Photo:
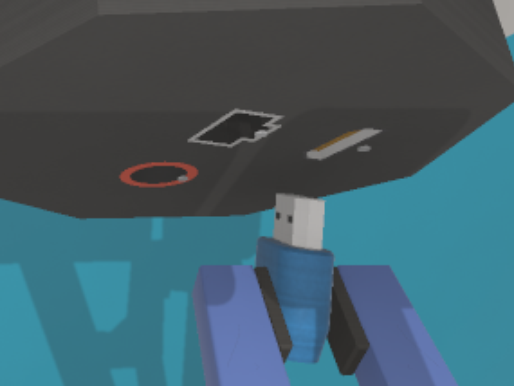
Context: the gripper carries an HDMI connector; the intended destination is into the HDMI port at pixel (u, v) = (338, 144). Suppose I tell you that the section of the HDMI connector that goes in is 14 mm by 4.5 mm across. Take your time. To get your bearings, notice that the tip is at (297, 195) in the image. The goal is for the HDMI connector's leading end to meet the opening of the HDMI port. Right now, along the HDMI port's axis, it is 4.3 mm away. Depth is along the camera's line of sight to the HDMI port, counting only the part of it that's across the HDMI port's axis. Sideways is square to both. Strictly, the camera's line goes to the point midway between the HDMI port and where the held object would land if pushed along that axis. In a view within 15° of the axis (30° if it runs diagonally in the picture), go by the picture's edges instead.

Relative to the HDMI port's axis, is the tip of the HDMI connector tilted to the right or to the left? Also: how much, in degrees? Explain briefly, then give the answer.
Tip at (297, 195)
20 mm back along its center line: (289, 303)
If it were straight, that would be at (317, 305)
The difference has a component of 28.6 px to the left
At about 5.87 px/mm, that's 28.6 / 5.87 = 4.9 mm
Its back end leans asin(4.9 / 20) = 14° that way, so its tip points to the right
So: Right, 14°

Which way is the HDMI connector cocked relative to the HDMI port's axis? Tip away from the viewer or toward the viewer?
Toward

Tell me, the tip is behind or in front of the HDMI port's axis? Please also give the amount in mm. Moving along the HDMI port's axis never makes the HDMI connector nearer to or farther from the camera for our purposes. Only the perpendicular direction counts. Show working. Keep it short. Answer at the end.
Tip at (297, 195), HDMI port at (338, 144)
Gap along the axis ≈ 4.3 mm
Pushed straight in, it lands at (293, 173)
Its miss has a component of 23.5 px away from the viewer
Scale that way ≈ 1.76 px/mm
Offset = 23.5 / 1.76 = 13.4 mm
So: Behind, 13.4 mm

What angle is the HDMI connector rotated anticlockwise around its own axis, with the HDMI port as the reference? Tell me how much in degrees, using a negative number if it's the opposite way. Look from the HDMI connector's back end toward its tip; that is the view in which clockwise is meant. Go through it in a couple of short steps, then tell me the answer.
Across its tip, its midline runs from (285, 194) to (309, 197)
Matched to the HDMI port, that would run from (287, 195) to (307, 196)
So it's rolled about 19° anticlockwise
So: 19

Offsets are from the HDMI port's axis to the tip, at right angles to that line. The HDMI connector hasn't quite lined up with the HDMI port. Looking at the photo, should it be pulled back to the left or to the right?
It should be pulled back to the right.
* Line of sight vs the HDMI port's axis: 71°
